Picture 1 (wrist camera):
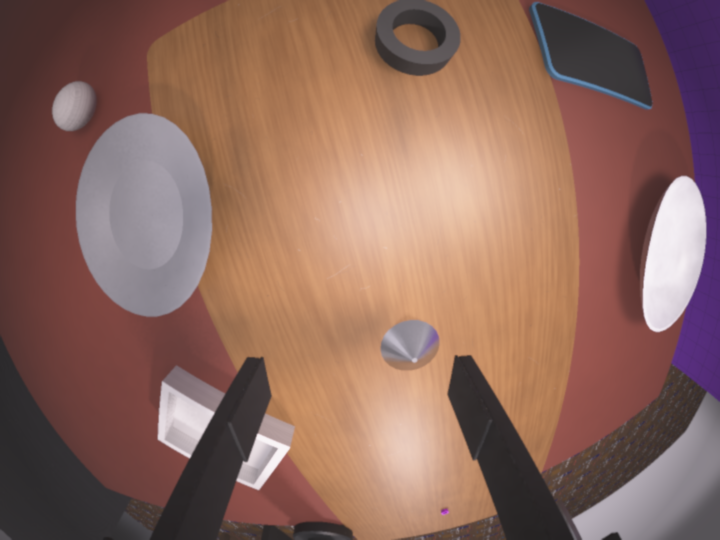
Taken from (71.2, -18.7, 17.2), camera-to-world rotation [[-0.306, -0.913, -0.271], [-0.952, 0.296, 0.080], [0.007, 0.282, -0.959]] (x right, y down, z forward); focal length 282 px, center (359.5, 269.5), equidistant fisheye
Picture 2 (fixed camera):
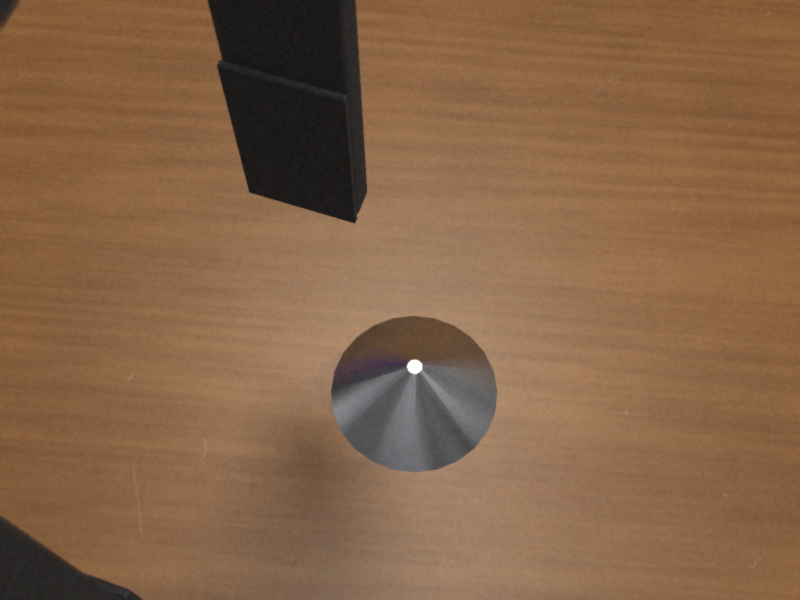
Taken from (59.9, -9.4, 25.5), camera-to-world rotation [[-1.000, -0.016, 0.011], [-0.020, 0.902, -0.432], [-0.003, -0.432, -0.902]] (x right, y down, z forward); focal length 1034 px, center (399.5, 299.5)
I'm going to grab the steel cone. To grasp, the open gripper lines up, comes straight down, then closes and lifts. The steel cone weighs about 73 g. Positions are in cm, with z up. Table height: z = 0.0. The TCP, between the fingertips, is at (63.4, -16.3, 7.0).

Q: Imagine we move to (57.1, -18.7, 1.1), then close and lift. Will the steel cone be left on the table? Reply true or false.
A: true

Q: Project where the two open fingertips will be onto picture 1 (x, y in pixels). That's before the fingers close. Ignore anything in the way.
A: (358, 385) and (470, 378)

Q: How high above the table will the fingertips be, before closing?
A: 1.1 cm

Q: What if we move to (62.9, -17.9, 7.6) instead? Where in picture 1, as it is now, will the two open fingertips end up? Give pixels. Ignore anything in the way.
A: (301, 387) and (487, 379)

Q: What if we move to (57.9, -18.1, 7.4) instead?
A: (345, 449) and (493, 435)

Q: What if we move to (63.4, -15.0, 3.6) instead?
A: (266, 344) and (413, 345)

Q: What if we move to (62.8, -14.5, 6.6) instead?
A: (247, 386) and (415, 389)

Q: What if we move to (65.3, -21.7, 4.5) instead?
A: (365, 290) and (521, 286)

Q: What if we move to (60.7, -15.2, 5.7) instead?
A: (280, 403) and (433, 402)

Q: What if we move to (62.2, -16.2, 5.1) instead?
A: (286, 374) and (442, 372)
